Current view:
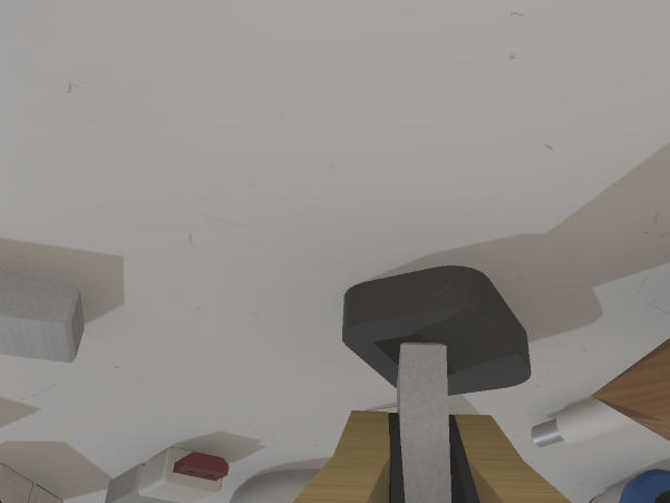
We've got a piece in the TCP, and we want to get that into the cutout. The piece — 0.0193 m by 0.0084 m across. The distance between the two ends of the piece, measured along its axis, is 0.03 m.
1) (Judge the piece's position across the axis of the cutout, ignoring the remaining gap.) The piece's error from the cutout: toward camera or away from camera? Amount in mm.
Toward camera, 1.0 mm.

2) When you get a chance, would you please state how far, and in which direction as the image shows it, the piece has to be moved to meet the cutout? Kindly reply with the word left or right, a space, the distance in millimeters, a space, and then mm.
left 0.8 mm

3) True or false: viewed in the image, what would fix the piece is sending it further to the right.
False

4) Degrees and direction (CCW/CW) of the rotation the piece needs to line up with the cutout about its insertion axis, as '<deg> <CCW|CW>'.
26 CCW

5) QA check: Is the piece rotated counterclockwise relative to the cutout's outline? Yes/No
No
